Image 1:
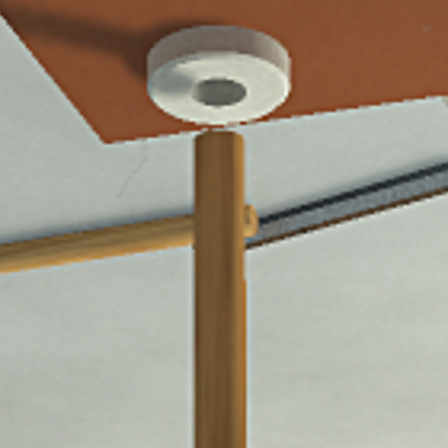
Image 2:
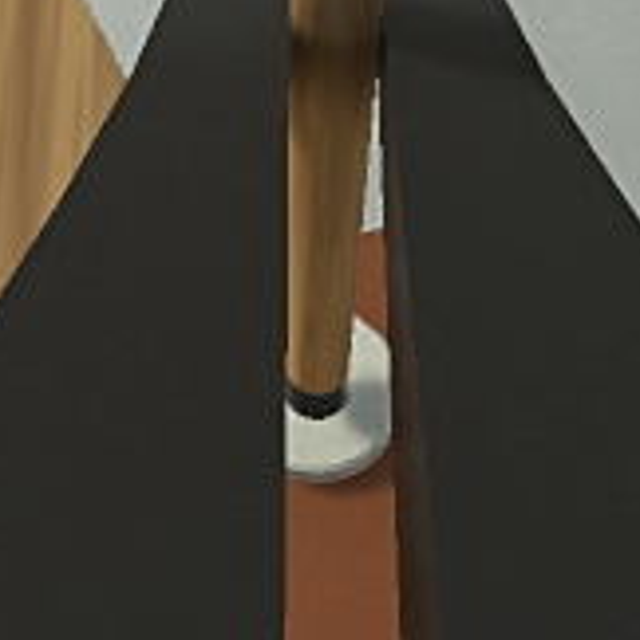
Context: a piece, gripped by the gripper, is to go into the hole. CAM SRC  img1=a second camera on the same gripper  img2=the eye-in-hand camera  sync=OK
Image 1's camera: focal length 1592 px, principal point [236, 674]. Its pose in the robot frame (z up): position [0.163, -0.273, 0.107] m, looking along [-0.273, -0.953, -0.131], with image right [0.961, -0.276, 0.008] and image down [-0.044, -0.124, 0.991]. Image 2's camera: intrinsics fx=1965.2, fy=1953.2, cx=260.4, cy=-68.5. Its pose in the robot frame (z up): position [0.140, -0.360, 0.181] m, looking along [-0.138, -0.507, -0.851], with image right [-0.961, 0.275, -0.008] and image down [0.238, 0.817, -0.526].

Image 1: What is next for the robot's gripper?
It's lined up and straight, so guide it straight in.
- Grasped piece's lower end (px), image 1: [218, 141]
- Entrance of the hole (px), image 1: [218, 92]
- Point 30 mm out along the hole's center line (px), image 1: [220, 406]
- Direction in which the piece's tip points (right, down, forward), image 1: [-0.01, -0.99, 0.13]
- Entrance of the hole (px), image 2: [316, 386]
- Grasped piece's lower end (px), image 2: [317, 363]
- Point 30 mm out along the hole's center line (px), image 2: [324, 232]
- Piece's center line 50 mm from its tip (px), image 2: [334, 45]
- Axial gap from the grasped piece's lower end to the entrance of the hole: 4.7 mm
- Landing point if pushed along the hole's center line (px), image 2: [316, 384]
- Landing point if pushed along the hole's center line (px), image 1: [218, 93]
